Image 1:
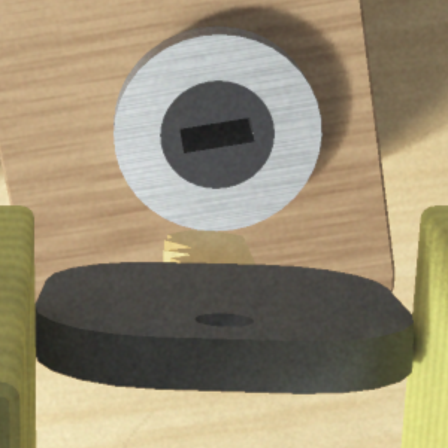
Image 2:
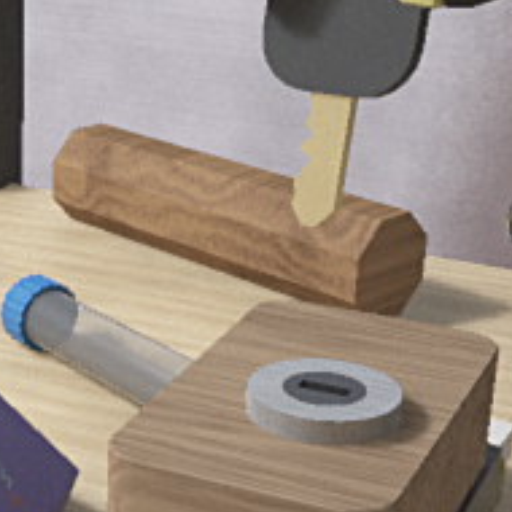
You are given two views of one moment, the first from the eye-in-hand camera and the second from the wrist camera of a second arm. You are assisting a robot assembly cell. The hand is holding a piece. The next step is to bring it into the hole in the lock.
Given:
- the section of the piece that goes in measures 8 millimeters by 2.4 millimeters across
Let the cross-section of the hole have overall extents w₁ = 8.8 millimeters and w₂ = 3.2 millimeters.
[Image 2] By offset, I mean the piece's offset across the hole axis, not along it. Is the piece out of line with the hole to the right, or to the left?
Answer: left
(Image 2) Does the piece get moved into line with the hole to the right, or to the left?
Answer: right
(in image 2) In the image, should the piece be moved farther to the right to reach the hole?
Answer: Yes
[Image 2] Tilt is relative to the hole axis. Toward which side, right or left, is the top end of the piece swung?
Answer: right
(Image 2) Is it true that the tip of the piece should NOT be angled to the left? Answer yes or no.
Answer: yes
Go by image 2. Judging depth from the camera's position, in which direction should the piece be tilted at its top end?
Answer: Toward the camera's position
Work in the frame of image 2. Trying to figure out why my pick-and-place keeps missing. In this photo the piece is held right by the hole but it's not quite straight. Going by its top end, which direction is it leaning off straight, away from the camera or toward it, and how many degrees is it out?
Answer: Away from the camera, 12°
